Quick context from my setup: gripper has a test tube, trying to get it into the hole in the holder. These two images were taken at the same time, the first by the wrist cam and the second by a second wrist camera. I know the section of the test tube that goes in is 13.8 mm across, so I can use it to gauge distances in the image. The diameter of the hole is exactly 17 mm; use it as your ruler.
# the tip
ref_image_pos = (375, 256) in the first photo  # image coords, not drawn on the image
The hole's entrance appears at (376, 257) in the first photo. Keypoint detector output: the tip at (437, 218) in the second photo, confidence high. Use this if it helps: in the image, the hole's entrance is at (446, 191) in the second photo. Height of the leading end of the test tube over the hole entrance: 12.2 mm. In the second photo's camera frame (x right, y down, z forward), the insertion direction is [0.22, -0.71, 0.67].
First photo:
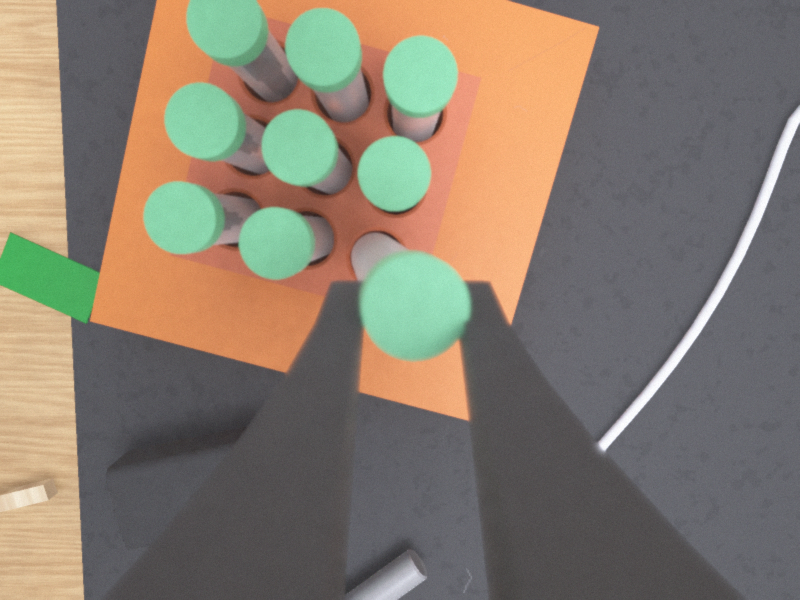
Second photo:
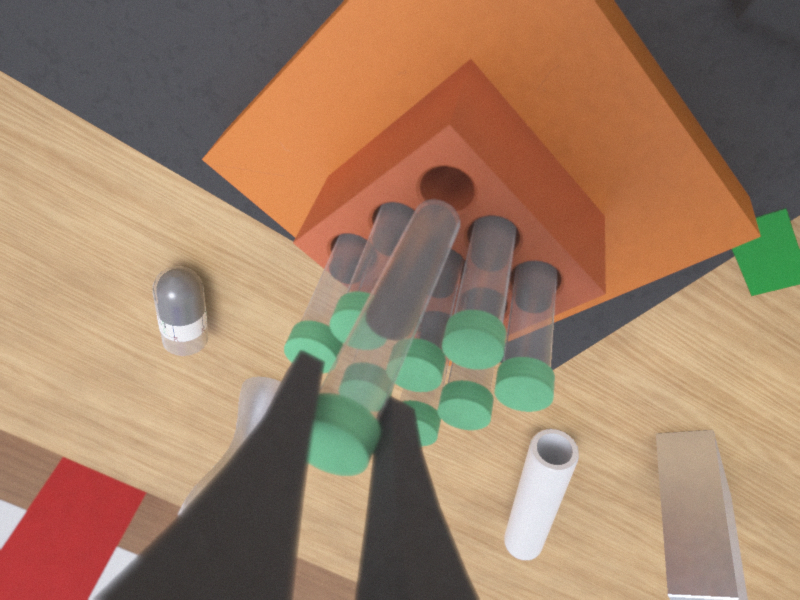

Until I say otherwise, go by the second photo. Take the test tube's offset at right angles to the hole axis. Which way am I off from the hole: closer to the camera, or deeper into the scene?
Deeper into the scene.
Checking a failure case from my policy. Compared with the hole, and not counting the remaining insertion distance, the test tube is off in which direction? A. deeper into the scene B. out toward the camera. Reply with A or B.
A
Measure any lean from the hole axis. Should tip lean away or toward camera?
toward
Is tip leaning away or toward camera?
away
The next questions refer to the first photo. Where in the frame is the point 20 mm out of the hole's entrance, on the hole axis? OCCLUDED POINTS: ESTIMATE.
(374, 262)
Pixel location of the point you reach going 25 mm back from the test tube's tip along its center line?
(382, 266)
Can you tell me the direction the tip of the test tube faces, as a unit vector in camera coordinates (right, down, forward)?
[-0.11, -0.16, 0.98]
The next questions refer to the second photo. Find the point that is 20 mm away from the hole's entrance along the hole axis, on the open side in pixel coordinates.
(434, 233)
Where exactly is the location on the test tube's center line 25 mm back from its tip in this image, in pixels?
(413, 269)
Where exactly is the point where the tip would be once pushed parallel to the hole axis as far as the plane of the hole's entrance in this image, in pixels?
(444, 193)
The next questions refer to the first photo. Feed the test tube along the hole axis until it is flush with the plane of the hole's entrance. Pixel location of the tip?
(376, 254)
